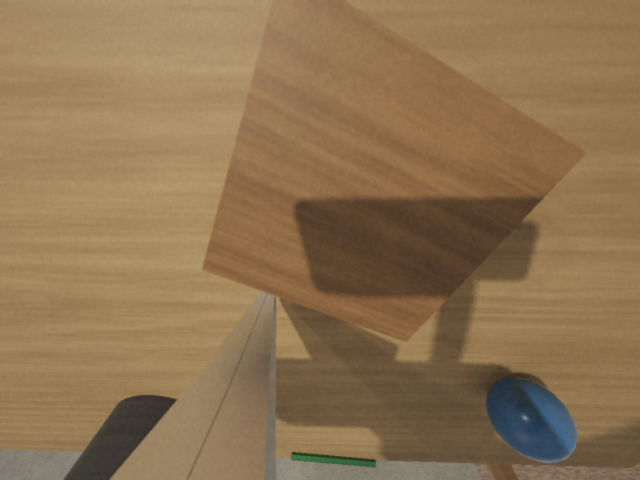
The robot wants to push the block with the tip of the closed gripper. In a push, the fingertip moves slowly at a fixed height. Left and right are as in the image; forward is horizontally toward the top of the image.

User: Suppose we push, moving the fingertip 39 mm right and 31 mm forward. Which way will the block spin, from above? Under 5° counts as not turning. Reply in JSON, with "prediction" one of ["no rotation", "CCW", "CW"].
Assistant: {"prediction": "CCW"}

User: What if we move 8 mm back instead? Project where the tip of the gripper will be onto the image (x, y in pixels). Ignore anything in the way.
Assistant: (272, 309)

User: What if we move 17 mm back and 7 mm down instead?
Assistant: (277, 311)
